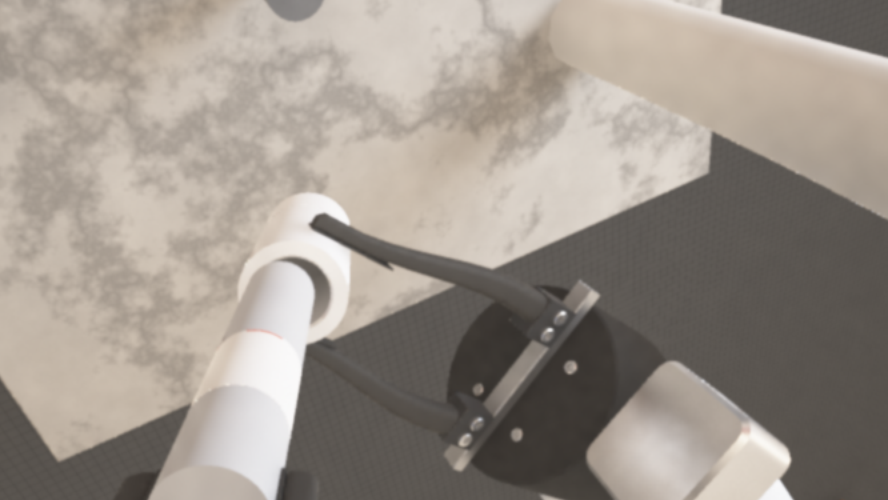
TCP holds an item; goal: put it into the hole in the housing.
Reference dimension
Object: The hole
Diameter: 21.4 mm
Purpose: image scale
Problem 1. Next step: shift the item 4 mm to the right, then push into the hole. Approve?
Yes. It's already straight, so go ahead.
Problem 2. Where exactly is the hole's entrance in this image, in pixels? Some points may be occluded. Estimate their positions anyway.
(293, 294)
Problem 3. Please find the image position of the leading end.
(280, 292)
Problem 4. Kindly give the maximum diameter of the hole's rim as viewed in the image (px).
75 px
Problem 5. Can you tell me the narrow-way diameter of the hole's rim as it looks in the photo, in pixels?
70 px
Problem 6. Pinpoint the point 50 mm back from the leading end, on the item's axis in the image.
(256, 371)
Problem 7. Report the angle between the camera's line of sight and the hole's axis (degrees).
20°
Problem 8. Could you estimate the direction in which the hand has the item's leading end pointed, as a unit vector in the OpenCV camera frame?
[-0.01, -0.26, 0.97]
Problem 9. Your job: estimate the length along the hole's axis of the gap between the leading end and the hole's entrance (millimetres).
2 mm
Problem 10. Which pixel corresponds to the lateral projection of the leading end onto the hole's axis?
(292, 296)
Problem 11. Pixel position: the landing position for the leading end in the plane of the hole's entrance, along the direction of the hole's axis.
(281, 289)
